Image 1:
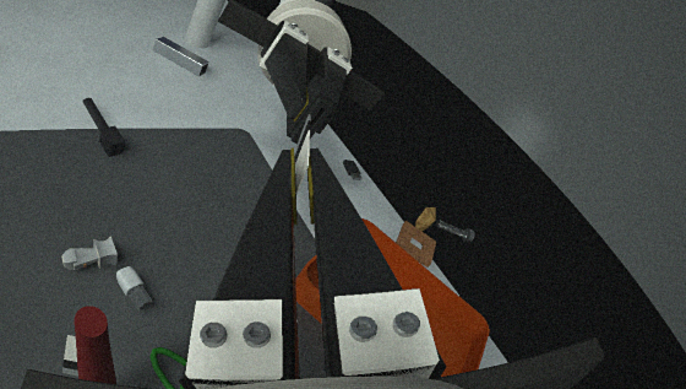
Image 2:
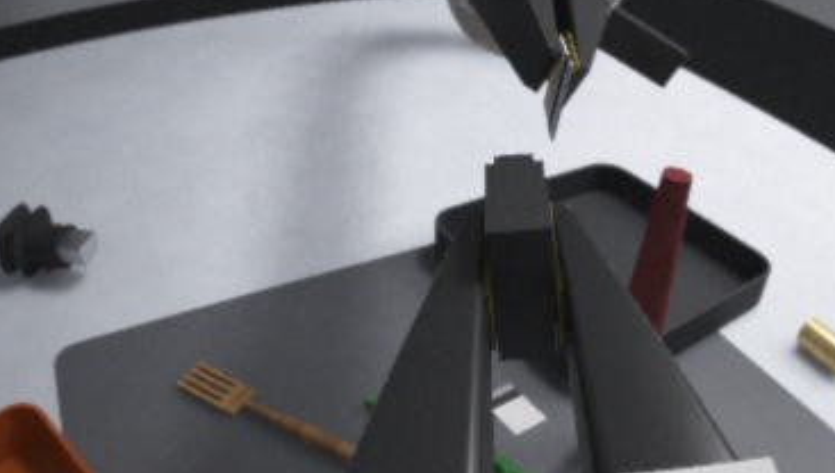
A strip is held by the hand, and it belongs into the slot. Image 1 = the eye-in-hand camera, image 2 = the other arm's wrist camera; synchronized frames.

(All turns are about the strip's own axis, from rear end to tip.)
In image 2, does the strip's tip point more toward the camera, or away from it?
toward

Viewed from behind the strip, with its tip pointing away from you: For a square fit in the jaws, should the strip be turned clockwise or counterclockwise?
counterclockwise

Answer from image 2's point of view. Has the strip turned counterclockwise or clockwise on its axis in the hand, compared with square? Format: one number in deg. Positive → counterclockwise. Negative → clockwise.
19

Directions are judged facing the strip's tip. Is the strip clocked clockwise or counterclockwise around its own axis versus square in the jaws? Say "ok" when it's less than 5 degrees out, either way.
counterclockwise

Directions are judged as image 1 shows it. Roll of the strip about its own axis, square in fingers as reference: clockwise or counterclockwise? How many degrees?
19 degrees clockwise
